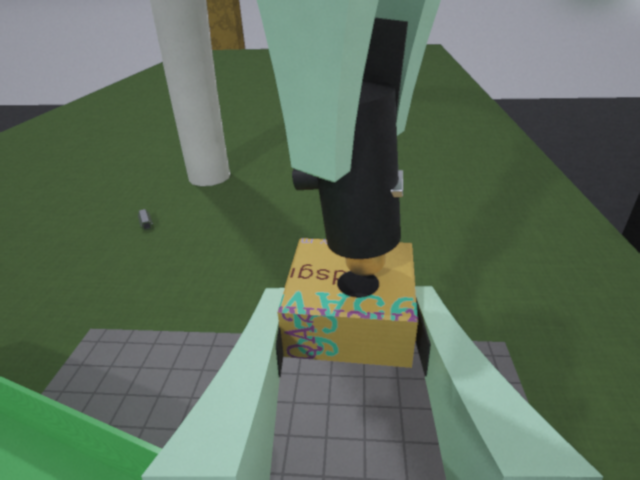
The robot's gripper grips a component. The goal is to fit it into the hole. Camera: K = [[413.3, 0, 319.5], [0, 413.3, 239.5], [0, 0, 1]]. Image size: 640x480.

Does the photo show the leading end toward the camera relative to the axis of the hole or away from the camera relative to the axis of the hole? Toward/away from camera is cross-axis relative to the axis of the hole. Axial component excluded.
Away
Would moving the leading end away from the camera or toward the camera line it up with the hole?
Toward
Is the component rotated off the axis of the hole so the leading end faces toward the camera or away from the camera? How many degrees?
Toward, 2°
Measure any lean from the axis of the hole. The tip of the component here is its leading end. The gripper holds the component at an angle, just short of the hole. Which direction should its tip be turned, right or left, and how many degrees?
Left, 6 degrees
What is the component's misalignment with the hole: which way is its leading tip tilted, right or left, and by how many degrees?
Right, 6 degrees
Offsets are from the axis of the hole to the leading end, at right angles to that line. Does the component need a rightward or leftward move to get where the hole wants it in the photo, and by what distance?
Leftward, 2 mm
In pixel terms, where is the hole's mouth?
[358, 283]
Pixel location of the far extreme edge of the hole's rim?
[358, 270]
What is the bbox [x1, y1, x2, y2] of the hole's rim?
[337, 270, 378, 297]
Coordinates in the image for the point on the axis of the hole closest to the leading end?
[358, 272]
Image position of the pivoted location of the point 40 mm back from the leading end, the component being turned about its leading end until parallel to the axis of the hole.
[368, 146]
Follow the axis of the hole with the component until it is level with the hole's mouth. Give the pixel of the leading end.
[365, 274]
